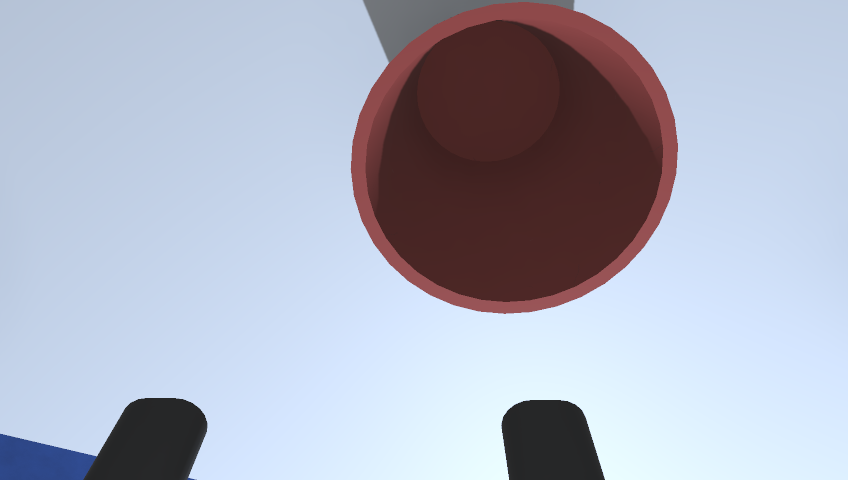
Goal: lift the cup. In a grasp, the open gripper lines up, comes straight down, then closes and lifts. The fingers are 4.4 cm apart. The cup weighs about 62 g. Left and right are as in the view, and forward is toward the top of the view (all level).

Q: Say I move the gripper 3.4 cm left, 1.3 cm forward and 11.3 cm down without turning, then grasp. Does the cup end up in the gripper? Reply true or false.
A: false

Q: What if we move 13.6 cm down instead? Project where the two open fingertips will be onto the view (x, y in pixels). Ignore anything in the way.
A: (319, 151) and (461, 151)

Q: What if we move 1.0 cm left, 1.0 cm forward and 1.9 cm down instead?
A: (173, 304) and (436, 305)

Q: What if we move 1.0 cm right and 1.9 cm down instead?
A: (296, 353) and (551, 355)

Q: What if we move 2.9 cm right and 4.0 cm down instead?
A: (405, 295) and (627, 296)
